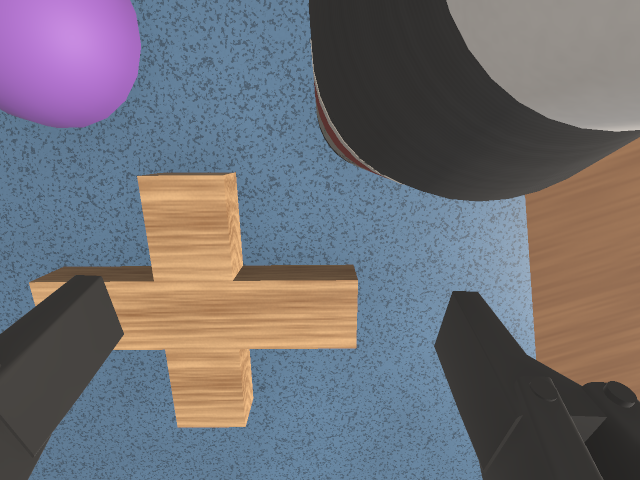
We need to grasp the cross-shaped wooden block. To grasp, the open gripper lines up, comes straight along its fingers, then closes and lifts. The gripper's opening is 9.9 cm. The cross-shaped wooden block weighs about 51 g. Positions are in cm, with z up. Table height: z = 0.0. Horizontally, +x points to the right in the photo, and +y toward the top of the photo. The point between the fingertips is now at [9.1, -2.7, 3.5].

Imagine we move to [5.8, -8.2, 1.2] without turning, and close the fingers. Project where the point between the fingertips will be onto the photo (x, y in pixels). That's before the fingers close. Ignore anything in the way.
[210, 406]

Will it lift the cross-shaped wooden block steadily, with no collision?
Yes
